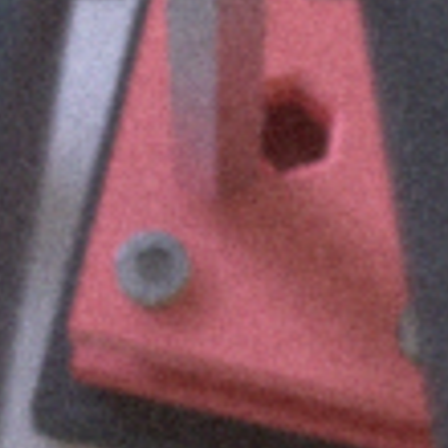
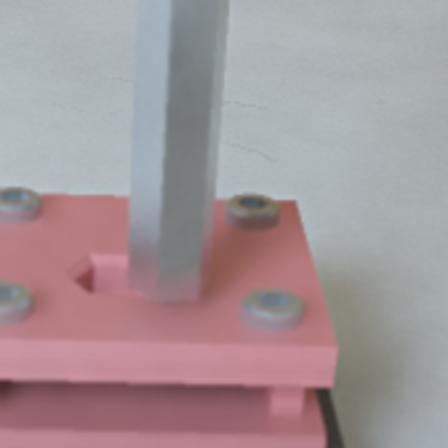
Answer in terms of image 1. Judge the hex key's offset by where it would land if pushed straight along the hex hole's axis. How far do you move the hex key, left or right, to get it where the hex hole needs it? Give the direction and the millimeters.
5.7 mm right
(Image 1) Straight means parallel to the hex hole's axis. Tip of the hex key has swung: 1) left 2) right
2
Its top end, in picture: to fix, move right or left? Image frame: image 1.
right
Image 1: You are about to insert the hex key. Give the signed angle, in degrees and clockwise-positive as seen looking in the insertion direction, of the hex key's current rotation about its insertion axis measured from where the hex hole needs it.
-11.8°
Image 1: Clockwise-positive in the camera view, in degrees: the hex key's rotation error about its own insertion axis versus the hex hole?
-11.8°
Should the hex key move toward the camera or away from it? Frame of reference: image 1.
away
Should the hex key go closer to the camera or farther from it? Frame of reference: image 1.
Farther
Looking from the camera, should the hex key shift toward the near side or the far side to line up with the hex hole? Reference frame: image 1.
Far side
